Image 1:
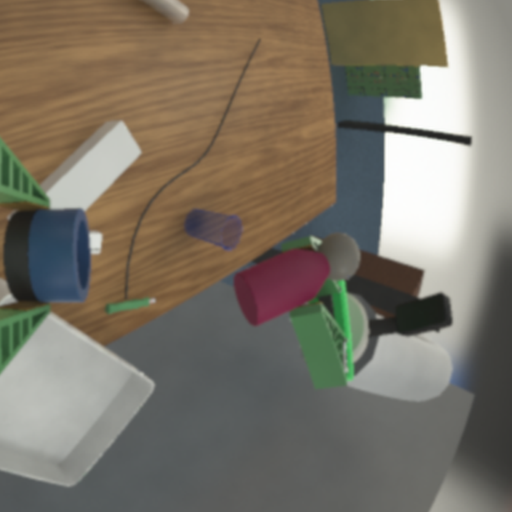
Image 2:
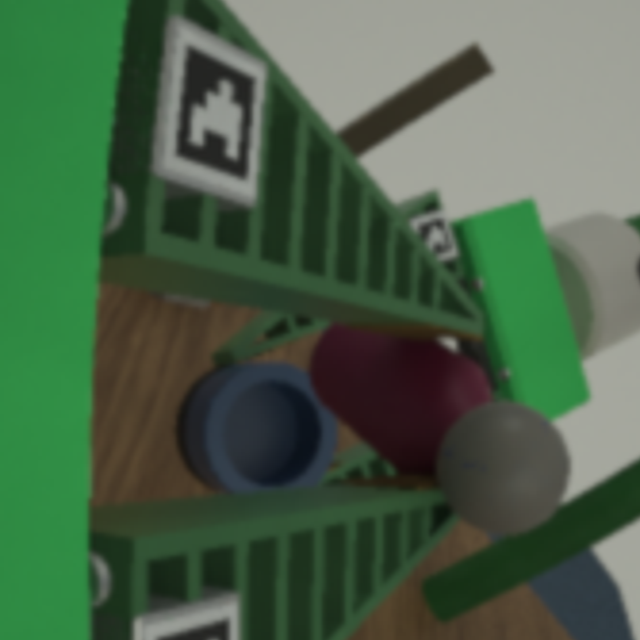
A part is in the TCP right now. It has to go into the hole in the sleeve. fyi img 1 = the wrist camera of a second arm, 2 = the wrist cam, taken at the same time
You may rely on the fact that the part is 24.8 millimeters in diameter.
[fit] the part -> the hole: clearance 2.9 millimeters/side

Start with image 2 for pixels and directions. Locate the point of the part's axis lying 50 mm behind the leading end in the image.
[493, 459]
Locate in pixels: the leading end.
[361, 361]
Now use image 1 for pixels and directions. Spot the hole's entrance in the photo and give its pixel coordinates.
[83, 254]
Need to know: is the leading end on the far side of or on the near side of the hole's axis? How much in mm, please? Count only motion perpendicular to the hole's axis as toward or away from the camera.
far side, 3.6 mm
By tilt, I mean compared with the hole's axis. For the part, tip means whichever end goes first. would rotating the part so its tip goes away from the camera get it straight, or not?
yes
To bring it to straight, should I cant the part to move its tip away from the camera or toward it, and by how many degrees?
Tip away from the camera, 6°
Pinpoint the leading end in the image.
[245, 300]
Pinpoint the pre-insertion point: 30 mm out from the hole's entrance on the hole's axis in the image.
[152, 253]
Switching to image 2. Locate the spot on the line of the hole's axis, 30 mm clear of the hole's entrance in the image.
[318, 439]
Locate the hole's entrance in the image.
[273, 433]
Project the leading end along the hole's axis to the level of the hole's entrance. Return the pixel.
[242, 367]
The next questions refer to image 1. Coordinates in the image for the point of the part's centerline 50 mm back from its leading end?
[333, 259]
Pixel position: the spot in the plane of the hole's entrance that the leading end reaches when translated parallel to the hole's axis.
[85, 301]
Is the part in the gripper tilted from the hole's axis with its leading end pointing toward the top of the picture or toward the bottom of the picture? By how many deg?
down, 20°
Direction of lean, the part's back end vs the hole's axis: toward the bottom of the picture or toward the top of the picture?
up
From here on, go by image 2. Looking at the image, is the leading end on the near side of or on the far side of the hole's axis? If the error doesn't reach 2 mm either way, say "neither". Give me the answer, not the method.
near side
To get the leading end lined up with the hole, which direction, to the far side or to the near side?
far side
